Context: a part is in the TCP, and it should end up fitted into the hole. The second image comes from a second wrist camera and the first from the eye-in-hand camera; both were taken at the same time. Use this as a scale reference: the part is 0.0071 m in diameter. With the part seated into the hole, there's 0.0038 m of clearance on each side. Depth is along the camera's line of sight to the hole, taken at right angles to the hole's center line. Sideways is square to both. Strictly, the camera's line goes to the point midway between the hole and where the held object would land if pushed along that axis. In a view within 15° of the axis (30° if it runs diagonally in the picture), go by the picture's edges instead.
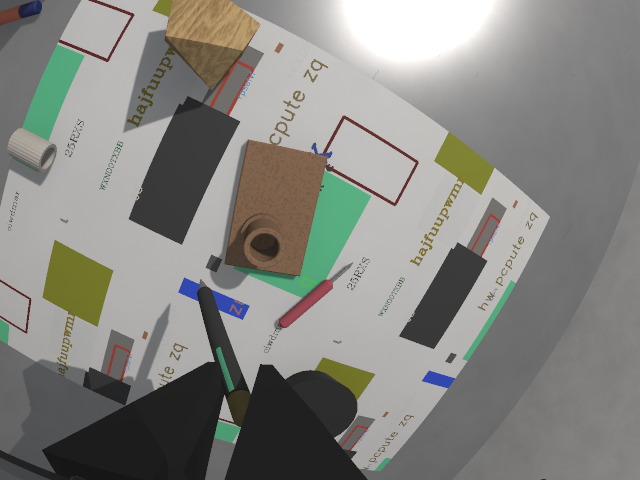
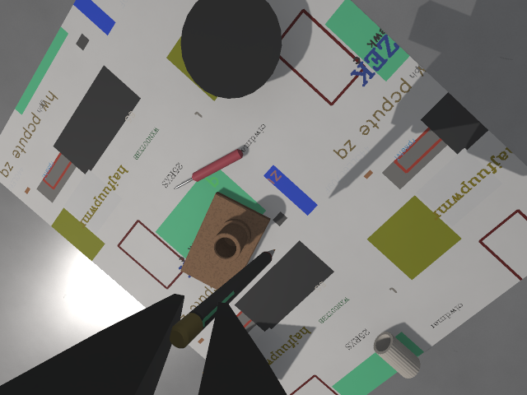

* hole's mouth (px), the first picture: (264, 248)
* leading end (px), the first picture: (200, 279)
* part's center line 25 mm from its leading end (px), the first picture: (207, 302)
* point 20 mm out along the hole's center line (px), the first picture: (266, 261)
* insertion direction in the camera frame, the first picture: [-0.19, -0.26, 0.95]
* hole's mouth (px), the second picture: (225, 248)
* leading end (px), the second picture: (274, 249)
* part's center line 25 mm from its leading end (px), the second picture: (260, 262)
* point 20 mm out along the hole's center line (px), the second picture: (216, 260)
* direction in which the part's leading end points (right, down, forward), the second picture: [0.34, -0.09, 0.94]
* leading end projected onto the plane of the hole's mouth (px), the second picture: (275, 244)
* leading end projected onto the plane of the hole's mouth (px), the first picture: (202, 273)

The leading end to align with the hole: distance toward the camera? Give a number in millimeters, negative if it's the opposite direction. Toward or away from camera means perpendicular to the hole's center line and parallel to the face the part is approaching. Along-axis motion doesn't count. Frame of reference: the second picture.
-18.0

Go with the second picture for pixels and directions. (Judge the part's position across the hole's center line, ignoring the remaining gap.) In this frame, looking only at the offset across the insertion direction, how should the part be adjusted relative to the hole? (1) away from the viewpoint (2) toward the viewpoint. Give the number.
1

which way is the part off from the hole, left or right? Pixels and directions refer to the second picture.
right

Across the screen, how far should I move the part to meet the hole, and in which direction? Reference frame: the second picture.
29.1 mm to the left

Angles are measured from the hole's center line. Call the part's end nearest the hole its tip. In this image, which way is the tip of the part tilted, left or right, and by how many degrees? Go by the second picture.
Right, 13 degrees
